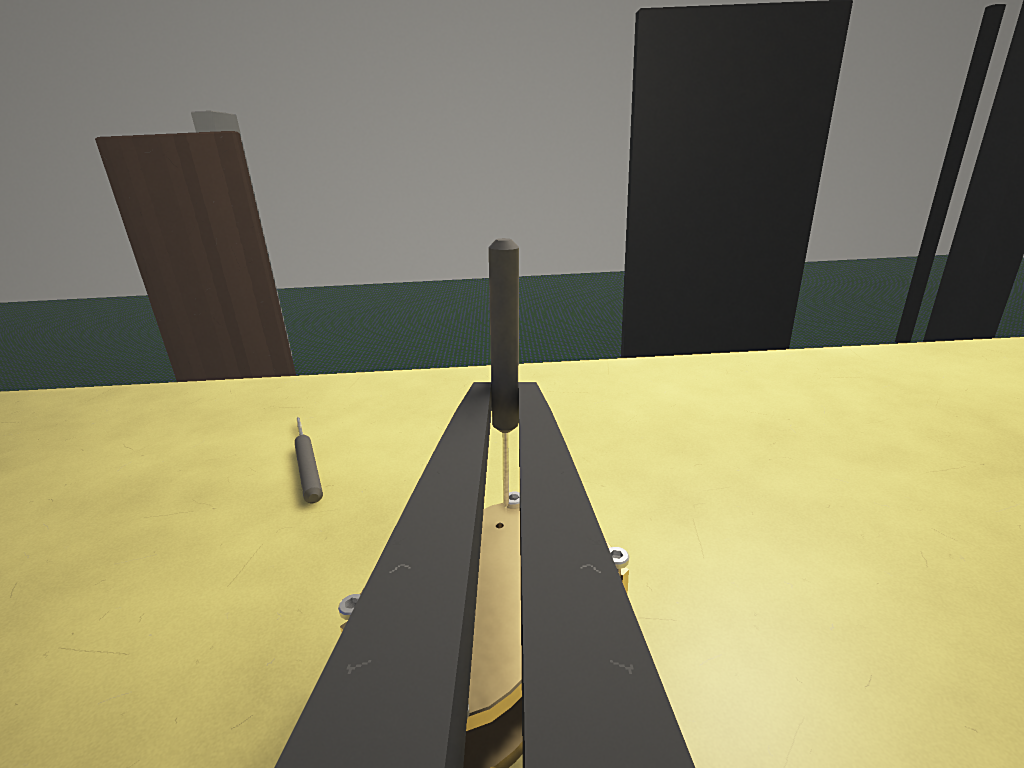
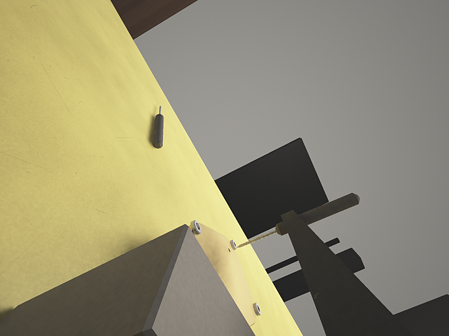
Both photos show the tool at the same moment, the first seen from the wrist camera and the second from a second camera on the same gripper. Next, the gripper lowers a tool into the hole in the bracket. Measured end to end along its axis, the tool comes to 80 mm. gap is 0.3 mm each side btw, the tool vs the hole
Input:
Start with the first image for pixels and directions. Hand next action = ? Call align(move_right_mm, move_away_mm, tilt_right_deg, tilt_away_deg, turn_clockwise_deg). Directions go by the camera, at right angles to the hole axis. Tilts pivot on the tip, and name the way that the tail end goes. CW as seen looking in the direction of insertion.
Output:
align(-2.3, -2.8, -2, 0, 0)
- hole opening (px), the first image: x=499, y=525
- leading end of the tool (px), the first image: x=506, y=508
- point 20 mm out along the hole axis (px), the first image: x=495, y=469
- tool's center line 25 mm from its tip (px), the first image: x=505, y=437
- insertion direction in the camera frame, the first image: [0.04, 0.91, 0.41]
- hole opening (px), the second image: x=229, y=250
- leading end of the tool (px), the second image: x=236, y=247
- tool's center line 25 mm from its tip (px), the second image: x=272, y=232
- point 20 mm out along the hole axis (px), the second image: x=258, y=236
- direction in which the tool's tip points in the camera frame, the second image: [-0.90, 0.41, 0.11]
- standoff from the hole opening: 3.8 mm
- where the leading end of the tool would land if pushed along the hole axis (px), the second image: x=230, y=250
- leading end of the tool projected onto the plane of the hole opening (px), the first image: x=506, y=519

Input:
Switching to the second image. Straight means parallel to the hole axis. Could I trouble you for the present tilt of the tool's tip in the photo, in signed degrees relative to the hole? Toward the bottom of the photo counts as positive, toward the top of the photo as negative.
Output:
-2°

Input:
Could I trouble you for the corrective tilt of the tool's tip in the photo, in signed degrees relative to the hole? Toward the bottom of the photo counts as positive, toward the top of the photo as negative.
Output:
+2°
